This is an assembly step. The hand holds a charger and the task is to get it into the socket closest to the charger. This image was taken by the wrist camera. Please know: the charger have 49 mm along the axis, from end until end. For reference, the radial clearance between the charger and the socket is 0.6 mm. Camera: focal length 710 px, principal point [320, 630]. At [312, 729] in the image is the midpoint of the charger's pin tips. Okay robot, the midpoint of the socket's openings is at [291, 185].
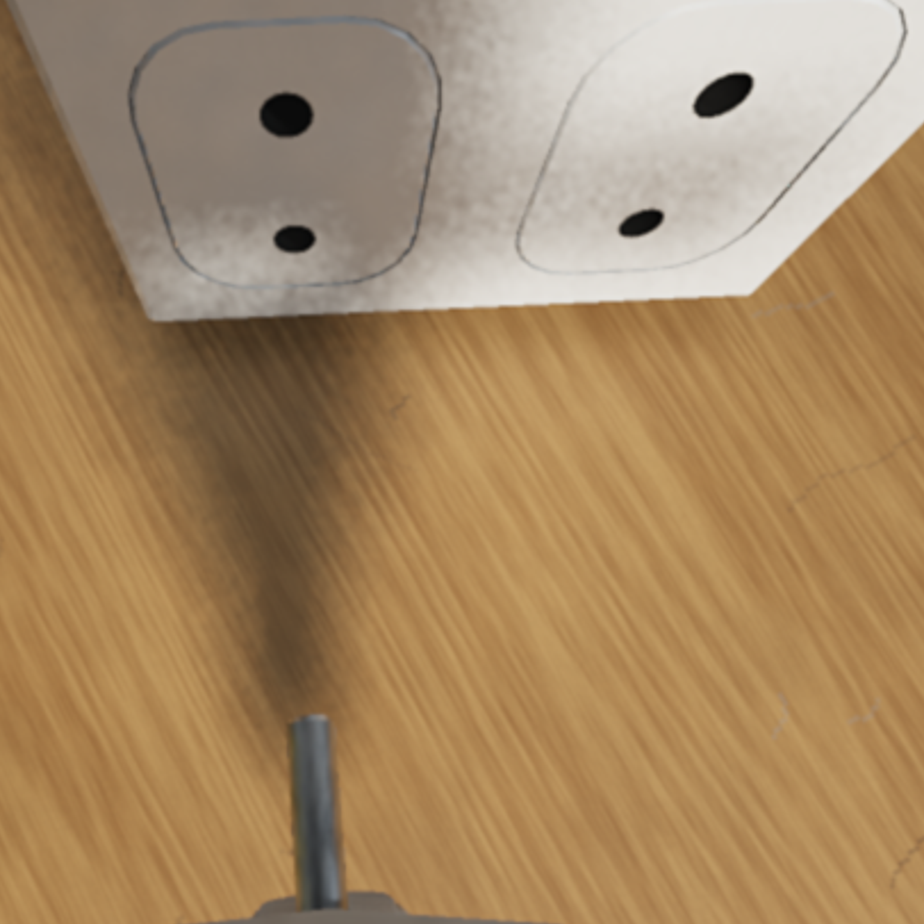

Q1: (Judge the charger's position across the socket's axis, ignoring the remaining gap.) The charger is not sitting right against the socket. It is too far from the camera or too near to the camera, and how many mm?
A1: Too near to the camera, by 2 mm.

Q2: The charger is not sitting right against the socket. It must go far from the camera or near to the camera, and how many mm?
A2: Far from the camera, by 2 mm.

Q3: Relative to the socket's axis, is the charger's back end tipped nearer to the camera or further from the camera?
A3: Nearer

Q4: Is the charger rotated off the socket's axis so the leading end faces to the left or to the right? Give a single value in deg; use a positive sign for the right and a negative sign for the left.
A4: -1

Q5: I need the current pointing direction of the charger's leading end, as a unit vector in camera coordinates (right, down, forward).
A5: [-0.07, -0.97, 0.25]

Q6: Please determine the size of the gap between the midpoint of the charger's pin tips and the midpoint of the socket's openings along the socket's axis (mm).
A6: 62

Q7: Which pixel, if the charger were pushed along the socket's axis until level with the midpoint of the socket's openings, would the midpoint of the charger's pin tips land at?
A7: [289, 171]

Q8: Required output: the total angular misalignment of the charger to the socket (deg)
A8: 8
